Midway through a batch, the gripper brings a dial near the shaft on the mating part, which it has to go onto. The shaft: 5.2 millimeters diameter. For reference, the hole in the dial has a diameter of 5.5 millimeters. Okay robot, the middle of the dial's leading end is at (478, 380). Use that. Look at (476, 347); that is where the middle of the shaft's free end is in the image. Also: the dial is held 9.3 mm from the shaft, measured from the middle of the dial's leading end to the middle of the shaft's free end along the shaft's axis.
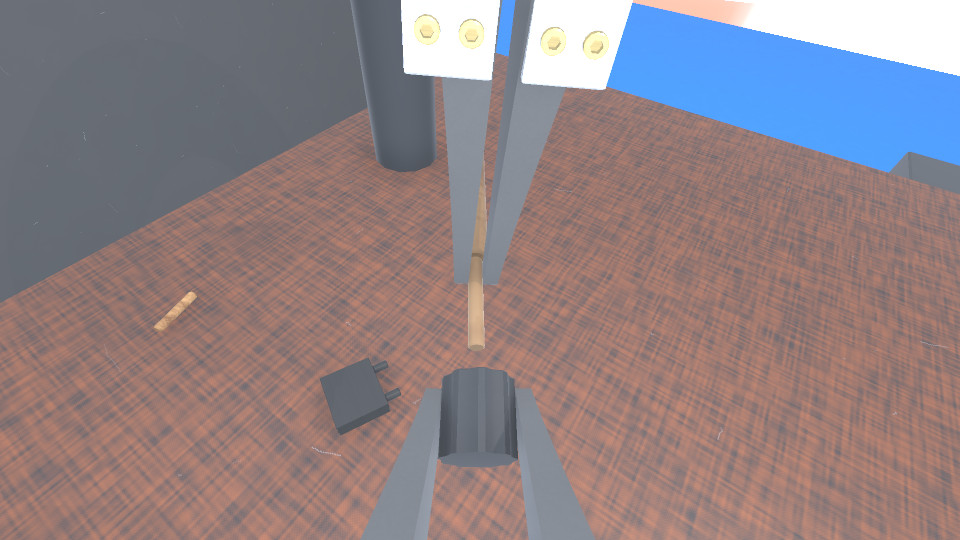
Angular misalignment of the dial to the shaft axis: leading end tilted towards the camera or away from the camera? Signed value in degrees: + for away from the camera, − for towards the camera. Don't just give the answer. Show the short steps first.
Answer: If it were straight, the dial would be seen about 69° from end-on
It's seen about 70° from end-on
Its back end leans 70 - 69 = 1° away from the camera, so its leading end points towards the camera
So: -1

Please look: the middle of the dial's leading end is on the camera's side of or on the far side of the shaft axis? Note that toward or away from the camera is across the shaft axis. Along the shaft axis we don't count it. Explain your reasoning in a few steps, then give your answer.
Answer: Leading end at (478, 380), shaft at (476, 347)
Gap along the axis ≈ 9.3 mm
Pushed straight on, it lands at (477, 351)
Its miss has a component of 4.0 px away from the camera
Scale that way ≈ 1.39 px/mm
Offset = 4.0 / 1.39 = 2.9 mm
So: Far side

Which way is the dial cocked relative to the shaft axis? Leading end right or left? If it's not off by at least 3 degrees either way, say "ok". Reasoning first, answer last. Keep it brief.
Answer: Leading end at (478, 380)
20 mm back along its center line: (477, 450)
If it were straight, that would be at (479, 450)
The difference has a component of 1.7 px left
At about 3.64 px/mm, that's 1.7 / 3.64 = 0.5 mm
Its back end leans asin(0.5 / 20) = 1° that way, so its leading end points right
So: ok

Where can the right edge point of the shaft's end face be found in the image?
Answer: (484, 347)

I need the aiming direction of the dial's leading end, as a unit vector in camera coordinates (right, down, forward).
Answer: [0.00, -0.82, 0.57]
